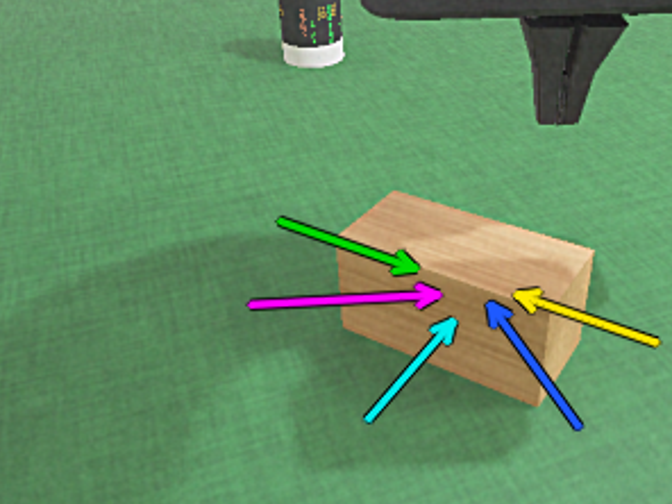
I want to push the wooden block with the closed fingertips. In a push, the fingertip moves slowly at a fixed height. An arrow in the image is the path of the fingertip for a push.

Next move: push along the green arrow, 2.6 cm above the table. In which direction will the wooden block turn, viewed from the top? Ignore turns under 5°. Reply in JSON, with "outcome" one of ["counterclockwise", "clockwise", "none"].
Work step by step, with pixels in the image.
The push goes from (280, 221) to (414, 268).
In the image, it goes mostly right.
The center of mass is at (460, 291). Projected to the push's height, it's at (461, 284).
The push's line passes through the center of mass.
Pushing right, through the center of mass, slides it with almost no turn.
Answer: {"outcome": "none"}
